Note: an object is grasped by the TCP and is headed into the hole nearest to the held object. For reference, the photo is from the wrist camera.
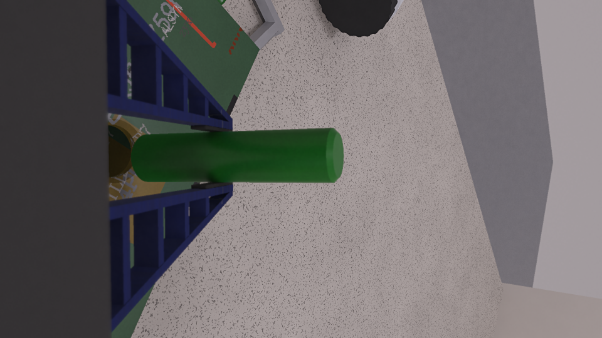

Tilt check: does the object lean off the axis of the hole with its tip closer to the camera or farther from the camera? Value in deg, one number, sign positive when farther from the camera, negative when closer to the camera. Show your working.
If it were straight, the object would be seen about 33° from end-on
It's seen about 51° from end-on
Its rear end leans 51 - 33 = 18° farther from the camera, so its tip points closer to the camera
So: -18
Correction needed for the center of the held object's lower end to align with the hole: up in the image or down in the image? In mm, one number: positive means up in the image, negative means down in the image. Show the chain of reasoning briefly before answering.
Tip at (144, 158), hole at (114, 151)
Gap along the axis ≈ 12.9 mm
Pushed straight in, it lands at (122, 158)
Its miss has a component of 7.2 px down in the image
Scale that way ≈ 2.98 px/mm
Offset = 7.2 / 2.98 = 2.4 mm
So: 2.4
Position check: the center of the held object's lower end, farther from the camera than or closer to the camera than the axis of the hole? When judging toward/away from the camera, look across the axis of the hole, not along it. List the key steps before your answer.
Tip at (144, 158), hole at (114, 151)
Gap along the axis ≈ 12.9 mm
Pushed straight in, it lands at (122, 158)
Its miss has a component of 7.2 px farther from the camera
Scale that way ≈ 2.81 px/mm
Offset = 7.2 / 2.81 = 2.6 mm
So: farther
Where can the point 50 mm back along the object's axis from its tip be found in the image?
(290, 156)
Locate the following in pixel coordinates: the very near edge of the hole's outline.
(88, 151)
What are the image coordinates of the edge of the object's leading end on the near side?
(130, 158)
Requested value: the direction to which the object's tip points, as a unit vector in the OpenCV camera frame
[-0.95, 0.00, 0.32]
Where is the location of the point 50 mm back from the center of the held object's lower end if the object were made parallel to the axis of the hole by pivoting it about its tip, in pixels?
(259, 158)
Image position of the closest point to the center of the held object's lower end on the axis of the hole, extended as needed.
(136, 150)
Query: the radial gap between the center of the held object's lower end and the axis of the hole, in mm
3.5 mm
